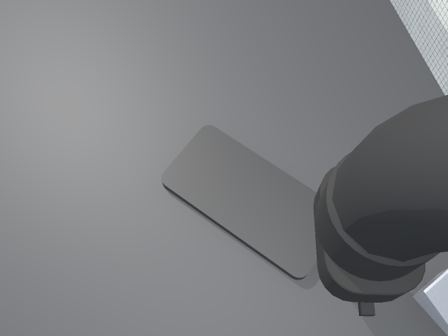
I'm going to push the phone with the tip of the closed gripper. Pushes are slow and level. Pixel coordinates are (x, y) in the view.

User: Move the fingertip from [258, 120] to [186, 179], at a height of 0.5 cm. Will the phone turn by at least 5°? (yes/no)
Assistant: yes

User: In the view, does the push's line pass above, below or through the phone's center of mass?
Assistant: Above it

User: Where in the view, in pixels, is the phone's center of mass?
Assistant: [250, 197]

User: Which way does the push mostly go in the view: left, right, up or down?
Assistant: left
